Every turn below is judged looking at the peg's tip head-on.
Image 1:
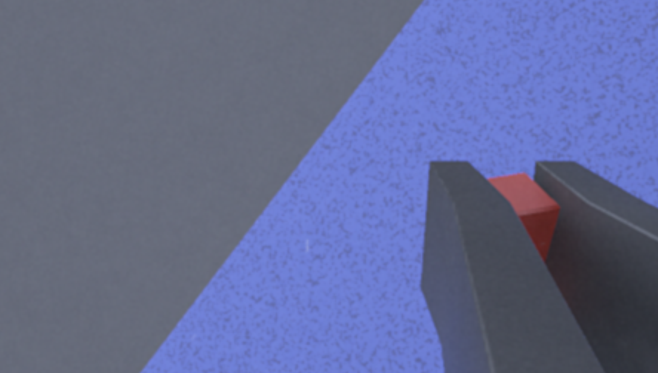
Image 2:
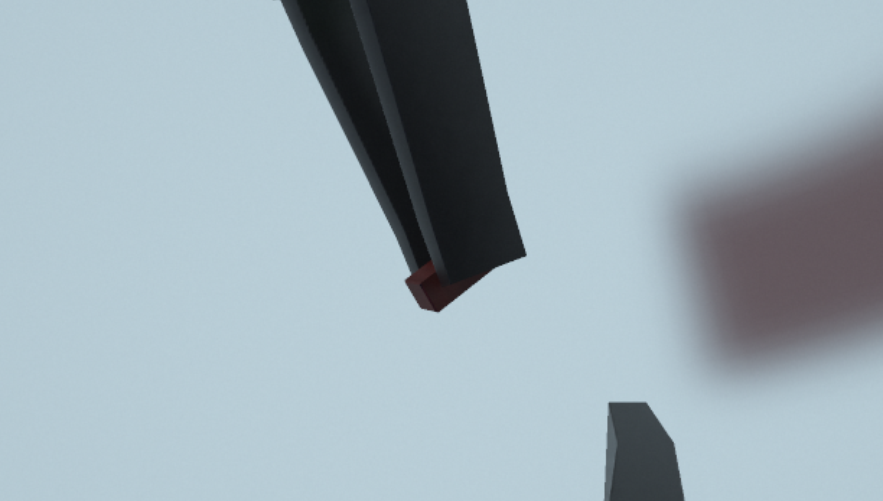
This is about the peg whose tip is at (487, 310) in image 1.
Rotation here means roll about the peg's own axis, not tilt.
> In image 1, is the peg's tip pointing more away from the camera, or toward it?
away

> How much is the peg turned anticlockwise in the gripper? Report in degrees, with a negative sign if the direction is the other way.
-14
